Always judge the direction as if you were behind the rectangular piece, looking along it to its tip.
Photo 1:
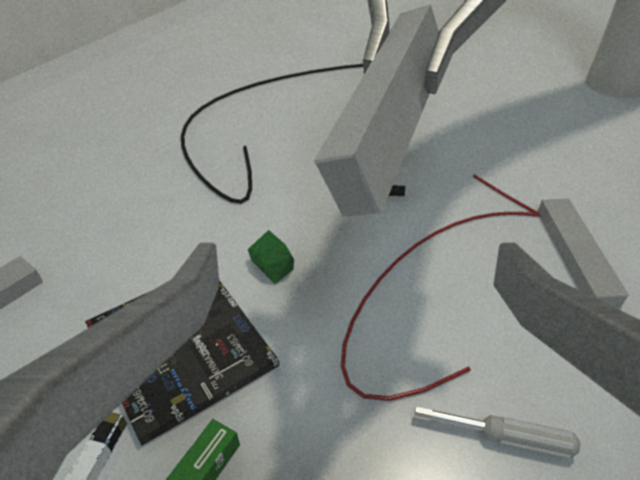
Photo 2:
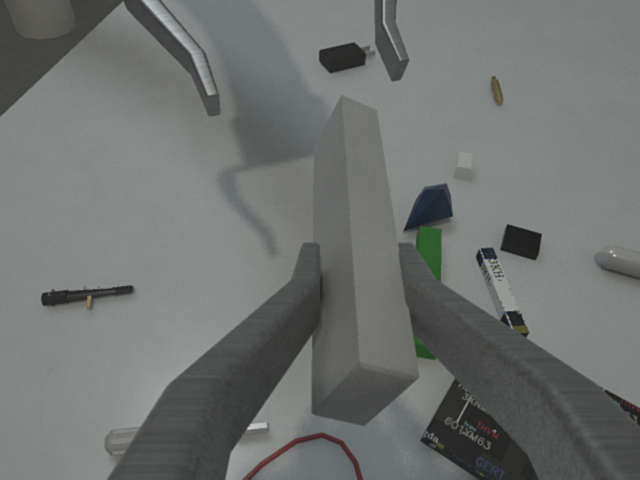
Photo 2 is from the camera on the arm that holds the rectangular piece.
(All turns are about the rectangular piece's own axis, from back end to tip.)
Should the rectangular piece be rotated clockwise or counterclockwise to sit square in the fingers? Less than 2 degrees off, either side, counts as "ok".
counterclockwise

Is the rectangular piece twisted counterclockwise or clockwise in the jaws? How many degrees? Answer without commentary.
clockwise, 25 degrees
